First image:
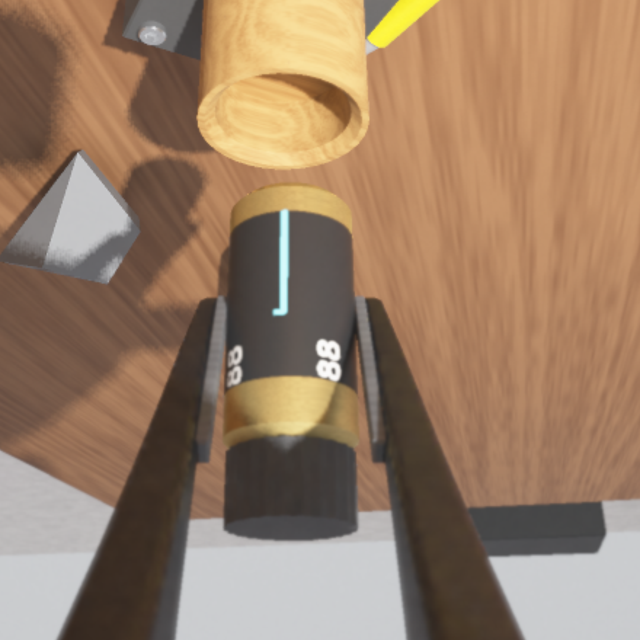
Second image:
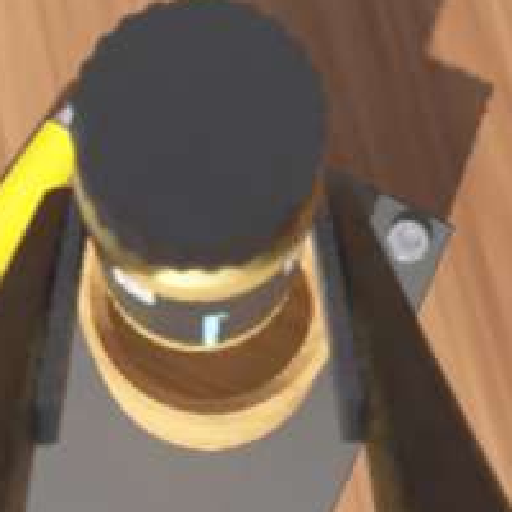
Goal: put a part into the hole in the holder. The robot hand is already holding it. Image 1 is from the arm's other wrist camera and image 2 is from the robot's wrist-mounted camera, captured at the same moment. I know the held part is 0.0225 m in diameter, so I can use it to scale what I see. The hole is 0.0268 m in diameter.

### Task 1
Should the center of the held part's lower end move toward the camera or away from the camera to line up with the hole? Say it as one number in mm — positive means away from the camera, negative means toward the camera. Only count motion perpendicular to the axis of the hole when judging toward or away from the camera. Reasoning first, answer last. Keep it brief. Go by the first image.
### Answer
Leading end at (290, 208), hole at (283, 123)
Gap along the axis ≈ 18.9 mm
Pushed straight in, it lands at (290, 124)
Its miss has a component of 1.9 px away from the camera
Scale that way ≈ 2.99 px/mm
Offset = 1.9 / 2.99 = 0.6 mm
So: -0.6

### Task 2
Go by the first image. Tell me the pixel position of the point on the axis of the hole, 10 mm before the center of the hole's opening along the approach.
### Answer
(283, 166)

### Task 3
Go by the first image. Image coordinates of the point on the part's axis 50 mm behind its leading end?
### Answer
(290, 476)

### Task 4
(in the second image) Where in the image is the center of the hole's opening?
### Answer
(211, 287)

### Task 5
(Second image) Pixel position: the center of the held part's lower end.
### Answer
(199, 252)

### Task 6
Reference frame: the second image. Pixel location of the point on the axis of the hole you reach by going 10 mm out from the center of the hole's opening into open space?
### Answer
(211, 272)

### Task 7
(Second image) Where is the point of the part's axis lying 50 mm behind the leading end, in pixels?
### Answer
(198, 143)

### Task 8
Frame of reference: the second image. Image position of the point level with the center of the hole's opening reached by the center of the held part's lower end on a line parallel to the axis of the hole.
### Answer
(199, 281)

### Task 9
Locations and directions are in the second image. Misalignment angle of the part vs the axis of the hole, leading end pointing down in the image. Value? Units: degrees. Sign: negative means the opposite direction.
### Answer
0
